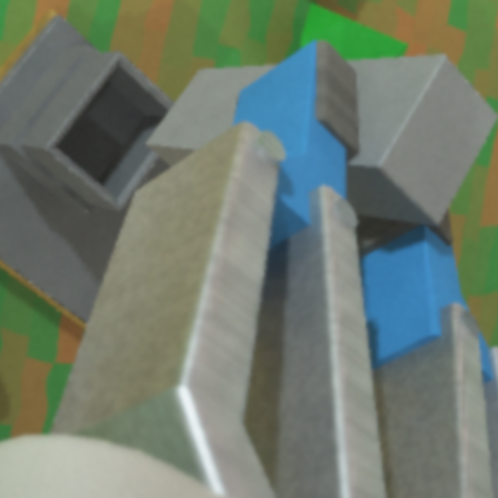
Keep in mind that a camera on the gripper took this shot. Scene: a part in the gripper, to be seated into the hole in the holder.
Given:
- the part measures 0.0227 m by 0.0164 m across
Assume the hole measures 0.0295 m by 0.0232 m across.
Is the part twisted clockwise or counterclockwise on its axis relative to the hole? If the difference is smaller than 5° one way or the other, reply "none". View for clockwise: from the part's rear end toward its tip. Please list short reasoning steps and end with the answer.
Across its tip, its midline runs from [169, 165] to [222, 91]
Matched to the hole, that would run from [169, 165] to [222, 91]
So it's rolled about 0°
Answer: none
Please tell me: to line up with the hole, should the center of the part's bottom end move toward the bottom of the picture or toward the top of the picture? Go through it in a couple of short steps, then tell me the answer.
Tip at [196, 127], hole at [119, 131]
Gap along the axis ≈ 42.2 mm
Pushed straight in, it lands at [126, 123]
Its miss has a component of 9.2 px toward the top of the picture
Scale that way ≈ 3.6 px/mm
Offset = 9.2 / 3.6 = 2.6 mm
Answer: down
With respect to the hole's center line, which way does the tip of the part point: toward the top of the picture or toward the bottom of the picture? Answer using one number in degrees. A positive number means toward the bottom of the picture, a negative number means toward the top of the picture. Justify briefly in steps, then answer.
Tip at [196, 127]
50 mm back along its center line: [317, 134]
If it were straight, that would be at [317, 134]
The difference has a component of 0.2 px toward the top of the picture
At about 5.2 px/mm, that's 0.2 / 5.2 = 0.0 mm
Its rear end leans asin(0.0 / 50) = 0° that way
Answer: 0
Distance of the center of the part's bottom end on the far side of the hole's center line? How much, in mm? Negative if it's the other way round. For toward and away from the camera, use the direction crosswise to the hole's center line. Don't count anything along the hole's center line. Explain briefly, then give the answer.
Tip at [196, 127], hole at [119, 131]
Gap along the axis ≈ 42.2 mm
Pushed straight in, it lands at [126, 123]
Its miss has a component of 6.1 px to the far side
Scale that way ≈ 3.29 px/mm
Offset = 6.1 / 3.29 = 1.9 mm
Answer: 1.9
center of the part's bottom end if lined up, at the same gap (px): [188, 138]
